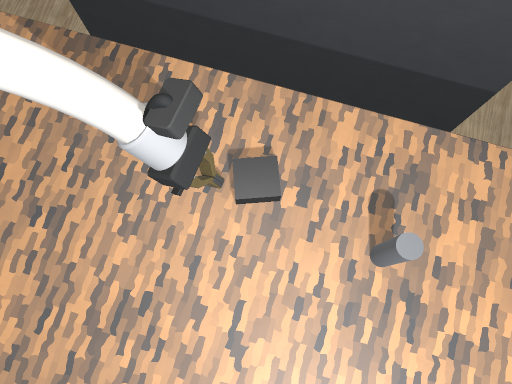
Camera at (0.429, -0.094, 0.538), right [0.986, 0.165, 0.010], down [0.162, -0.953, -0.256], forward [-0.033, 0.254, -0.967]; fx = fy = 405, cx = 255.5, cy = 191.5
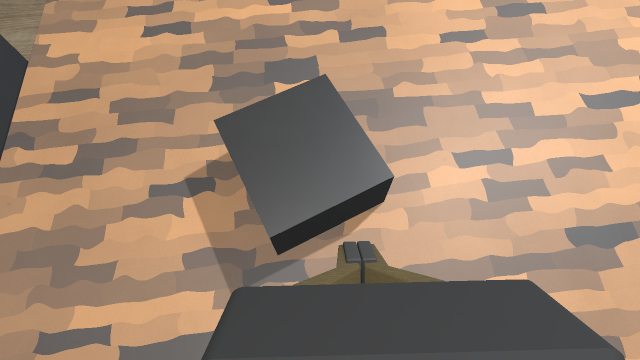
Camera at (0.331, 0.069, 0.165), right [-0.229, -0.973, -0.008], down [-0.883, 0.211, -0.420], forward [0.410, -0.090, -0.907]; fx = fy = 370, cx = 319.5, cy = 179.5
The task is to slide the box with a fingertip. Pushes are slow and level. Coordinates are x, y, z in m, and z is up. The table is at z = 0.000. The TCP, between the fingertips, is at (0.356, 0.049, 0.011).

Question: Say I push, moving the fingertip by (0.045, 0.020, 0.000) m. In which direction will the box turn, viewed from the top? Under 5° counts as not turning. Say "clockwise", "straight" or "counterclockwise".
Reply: clockwise
